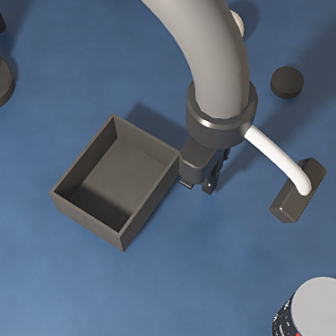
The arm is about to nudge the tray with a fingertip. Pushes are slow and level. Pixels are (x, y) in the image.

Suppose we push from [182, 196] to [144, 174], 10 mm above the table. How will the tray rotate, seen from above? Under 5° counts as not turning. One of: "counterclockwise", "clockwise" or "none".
counterclockwise
